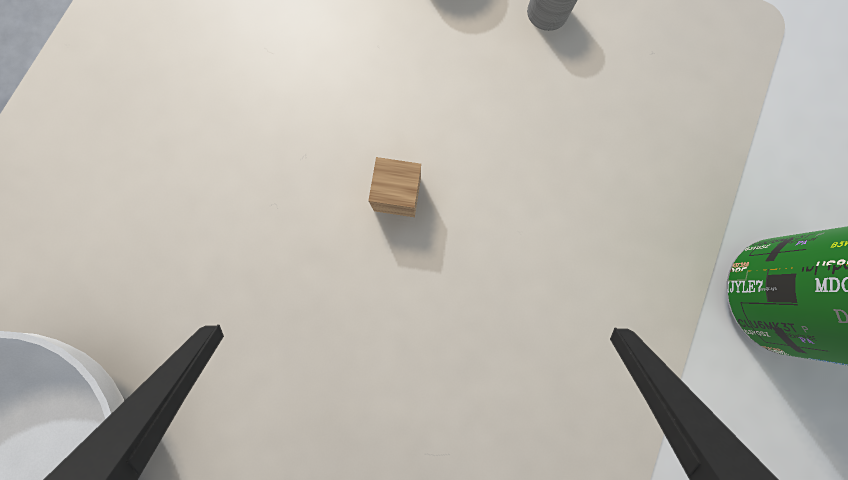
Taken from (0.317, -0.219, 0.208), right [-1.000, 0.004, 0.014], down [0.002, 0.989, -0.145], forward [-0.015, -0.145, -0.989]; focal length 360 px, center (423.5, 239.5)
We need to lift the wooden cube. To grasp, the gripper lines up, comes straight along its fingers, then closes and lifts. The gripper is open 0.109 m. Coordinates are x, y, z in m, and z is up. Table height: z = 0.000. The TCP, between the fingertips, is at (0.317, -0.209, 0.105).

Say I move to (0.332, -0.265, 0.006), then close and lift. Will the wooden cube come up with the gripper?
No.

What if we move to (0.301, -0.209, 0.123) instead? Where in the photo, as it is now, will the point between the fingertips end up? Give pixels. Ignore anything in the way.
(490, 339)

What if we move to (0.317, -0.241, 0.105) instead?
(418, 216)

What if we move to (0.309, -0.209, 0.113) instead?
(450, 334)

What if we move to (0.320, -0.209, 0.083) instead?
(410, 324)
